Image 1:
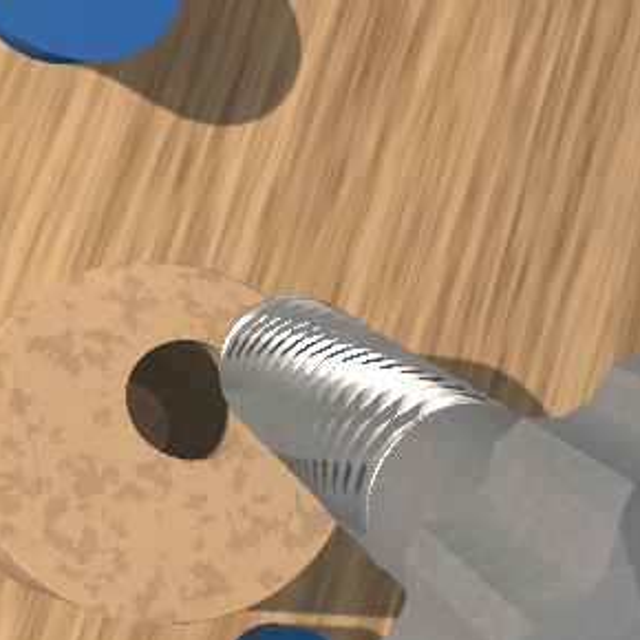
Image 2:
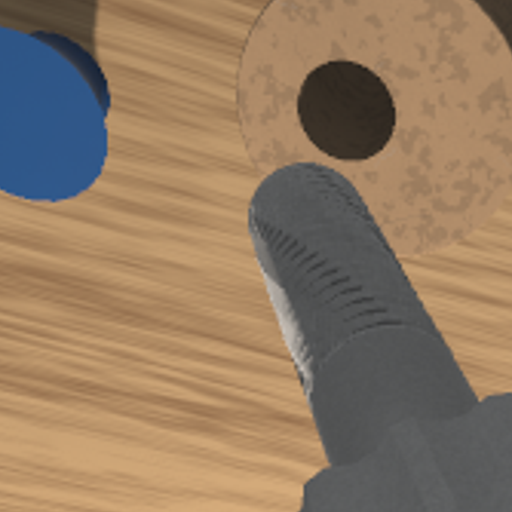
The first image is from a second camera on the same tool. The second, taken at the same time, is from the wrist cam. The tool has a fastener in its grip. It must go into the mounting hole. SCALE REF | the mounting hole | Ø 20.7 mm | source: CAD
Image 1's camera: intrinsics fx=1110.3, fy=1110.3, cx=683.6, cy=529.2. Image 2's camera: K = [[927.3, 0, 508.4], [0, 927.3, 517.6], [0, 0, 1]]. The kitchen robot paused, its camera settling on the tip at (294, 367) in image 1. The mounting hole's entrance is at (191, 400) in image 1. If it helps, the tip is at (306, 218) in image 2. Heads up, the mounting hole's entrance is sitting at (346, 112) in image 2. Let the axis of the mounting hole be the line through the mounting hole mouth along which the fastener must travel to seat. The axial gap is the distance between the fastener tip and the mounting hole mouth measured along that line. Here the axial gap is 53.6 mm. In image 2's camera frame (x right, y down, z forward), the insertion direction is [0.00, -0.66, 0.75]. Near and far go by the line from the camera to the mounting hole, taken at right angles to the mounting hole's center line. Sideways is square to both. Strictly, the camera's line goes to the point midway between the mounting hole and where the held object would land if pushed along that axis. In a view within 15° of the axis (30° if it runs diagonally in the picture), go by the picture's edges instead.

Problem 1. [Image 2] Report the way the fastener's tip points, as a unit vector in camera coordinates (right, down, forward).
[-0.34, -0.63, 0.70]
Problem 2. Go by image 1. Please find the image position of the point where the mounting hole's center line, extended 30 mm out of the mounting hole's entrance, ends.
(241, 382)
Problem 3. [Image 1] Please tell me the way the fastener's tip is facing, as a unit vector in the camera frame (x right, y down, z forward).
[-0.56, -0.34, 0.75]
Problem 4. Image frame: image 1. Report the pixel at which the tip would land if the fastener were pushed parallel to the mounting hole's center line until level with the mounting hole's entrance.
(193, 401)
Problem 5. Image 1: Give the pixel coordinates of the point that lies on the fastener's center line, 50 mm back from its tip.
(443, 484)
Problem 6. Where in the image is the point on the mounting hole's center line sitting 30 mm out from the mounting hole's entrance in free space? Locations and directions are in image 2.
(325, 166)
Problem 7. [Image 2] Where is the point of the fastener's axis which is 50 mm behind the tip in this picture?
(377, 373)
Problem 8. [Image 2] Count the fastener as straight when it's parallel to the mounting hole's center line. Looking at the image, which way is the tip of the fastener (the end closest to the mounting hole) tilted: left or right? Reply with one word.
left
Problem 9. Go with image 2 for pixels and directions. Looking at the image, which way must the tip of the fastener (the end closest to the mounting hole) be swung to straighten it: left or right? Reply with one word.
right
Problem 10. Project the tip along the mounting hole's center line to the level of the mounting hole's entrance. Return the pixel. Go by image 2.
(347, 111)
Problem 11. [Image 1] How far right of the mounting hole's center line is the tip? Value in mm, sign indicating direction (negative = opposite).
0.2
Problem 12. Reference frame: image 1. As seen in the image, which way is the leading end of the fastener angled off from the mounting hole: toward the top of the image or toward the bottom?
top
